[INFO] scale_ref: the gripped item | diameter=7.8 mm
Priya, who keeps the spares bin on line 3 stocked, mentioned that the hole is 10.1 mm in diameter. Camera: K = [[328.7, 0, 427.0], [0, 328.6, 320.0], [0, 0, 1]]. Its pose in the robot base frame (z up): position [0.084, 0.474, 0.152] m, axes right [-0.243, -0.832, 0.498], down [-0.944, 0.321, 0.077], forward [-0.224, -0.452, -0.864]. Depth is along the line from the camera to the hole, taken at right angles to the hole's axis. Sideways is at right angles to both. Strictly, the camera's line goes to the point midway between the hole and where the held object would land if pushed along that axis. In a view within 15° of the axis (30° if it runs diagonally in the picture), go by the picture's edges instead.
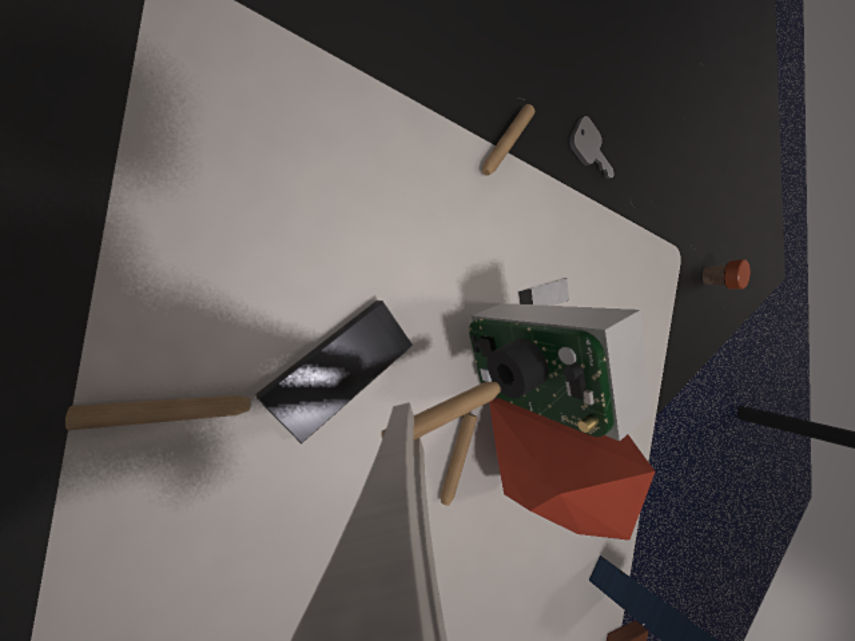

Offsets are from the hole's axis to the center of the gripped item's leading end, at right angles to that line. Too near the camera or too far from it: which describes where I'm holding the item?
Too near the camera.
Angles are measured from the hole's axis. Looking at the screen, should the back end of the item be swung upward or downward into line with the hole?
downward
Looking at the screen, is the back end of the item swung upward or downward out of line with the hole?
upward
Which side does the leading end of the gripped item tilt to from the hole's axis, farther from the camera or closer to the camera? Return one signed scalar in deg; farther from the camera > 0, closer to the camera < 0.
2
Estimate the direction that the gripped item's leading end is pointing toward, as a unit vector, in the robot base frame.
[-0.05, -1.00, -0.01]
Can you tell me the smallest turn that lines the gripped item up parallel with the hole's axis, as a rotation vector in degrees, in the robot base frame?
[0, 0, 3]
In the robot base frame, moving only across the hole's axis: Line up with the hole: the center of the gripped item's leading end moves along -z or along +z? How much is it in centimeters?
0.5 cm -z
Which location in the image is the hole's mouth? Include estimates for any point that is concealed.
x=504, y=374
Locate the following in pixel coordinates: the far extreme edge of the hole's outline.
x=499, y=377
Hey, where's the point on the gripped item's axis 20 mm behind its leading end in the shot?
x=458, y=405
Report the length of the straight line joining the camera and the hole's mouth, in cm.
15.3 cm
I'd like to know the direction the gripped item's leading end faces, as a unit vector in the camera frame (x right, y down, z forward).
[0.84, -0.27, 0.47]
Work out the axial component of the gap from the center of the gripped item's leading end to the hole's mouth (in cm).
1.0
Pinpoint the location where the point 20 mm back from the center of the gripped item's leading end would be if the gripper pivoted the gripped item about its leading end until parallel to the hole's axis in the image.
x=458, y=408
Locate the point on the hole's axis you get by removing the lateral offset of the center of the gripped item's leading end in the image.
x=487, y=383
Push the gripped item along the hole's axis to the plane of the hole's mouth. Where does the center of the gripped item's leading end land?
x=513, y=377
